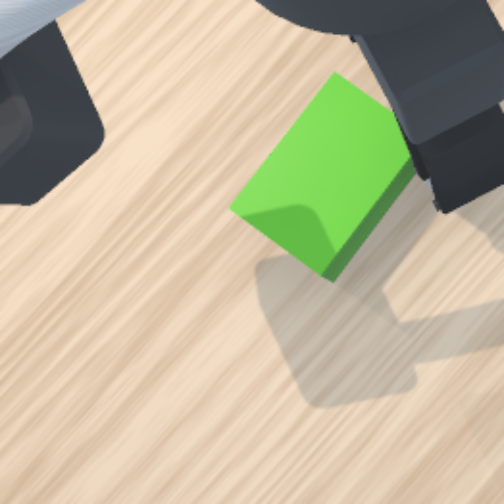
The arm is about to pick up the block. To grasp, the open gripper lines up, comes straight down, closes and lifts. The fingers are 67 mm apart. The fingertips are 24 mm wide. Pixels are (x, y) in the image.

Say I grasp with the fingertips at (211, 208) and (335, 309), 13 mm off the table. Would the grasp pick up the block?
Yes
